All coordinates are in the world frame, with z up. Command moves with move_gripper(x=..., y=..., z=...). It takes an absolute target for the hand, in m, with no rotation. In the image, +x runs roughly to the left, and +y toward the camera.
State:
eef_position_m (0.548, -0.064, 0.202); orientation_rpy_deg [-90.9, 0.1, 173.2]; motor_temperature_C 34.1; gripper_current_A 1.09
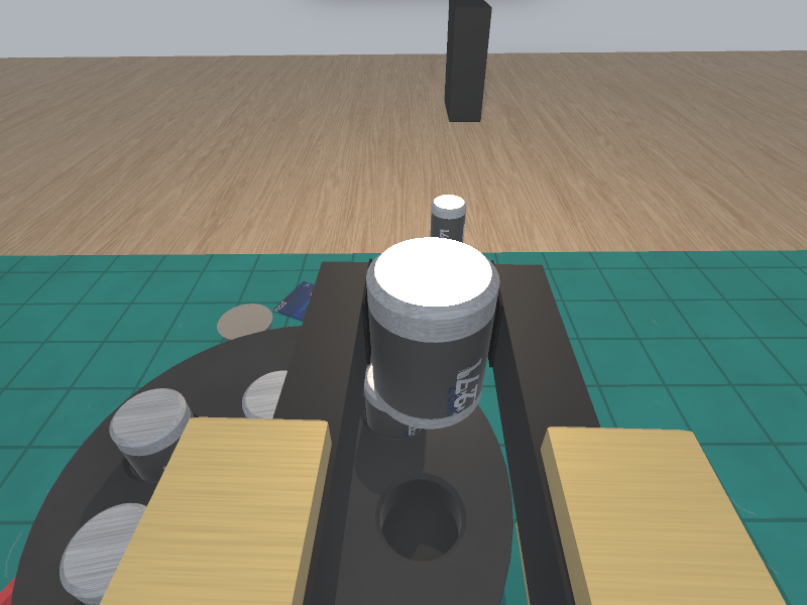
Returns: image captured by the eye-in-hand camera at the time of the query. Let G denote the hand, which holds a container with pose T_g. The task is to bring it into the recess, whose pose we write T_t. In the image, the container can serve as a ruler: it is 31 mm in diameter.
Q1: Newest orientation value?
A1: [-90.9, 0.1, 173.2]
